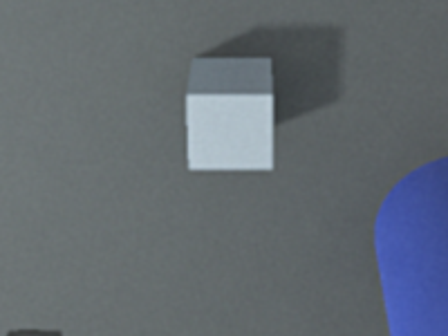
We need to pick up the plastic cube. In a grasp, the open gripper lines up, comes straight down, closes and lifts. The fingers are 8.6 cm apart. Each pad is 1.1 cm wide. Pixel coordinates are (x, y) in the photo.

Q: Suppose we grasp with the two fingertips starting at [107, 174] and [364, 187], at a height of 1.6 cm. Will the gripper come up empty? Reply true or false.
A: true
